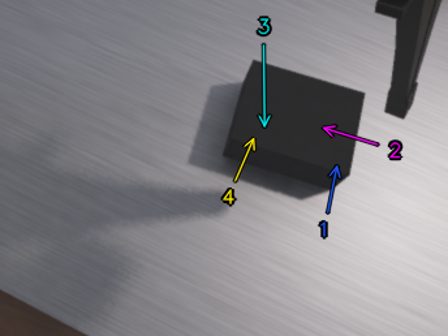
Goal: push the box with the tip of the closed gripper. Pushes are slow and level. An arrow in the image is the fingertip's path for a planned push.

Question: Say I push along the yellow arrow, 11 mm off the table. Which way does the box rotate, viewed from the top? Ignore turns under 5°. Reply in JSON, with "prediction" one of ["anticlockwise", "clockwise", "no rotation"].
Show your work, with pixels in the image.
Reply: The push goes from (235, 181) to (253, 138).
In the image, it goes mostly up.
The center of mass is at (292, 125). Projected to the push's height, it's at (289, 128).
The push's line passes left of the center of mass.
Pushing up, left of the center of mass, turns it clockwise.
Answer: {"prediction": "clockwise"}
